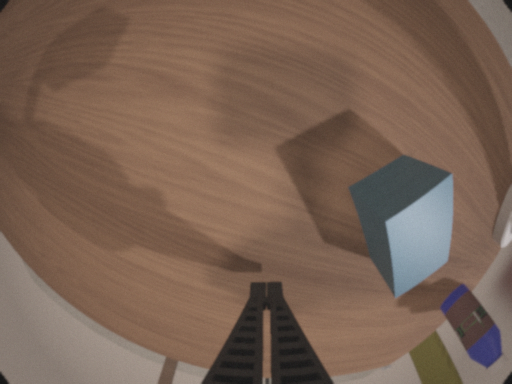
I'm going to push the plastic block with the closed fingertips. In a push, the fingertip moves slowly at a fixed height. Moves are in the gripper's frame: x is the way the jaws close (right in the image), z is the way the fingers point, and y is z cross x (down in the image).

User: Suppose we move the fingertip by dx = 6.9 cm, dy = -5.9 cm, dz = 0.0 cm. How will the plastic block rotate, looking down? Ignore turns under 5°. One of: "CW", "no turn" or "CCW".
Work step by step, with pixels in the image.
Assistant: The push goes from [266, 285] to [401, 183].
In the image, it goes mostly right.
The center of mass is at [405, 227]. Projected to the push's height, it's at [397, 220].
The push's line passes above the center of mass.
Pushing right, above the center of mass, turns it clockwise.
Answer: CW

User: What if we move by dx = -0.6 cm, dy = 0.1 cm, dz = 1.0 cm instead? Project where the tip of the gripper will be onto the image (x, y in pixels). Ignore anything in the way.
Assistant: [256, 274]

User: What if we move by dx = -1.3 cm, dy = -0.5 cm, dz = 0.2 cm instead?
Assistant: [242, 277]

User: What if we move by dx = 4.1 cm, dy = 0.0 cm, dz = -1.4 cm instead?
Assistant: [342, 298]
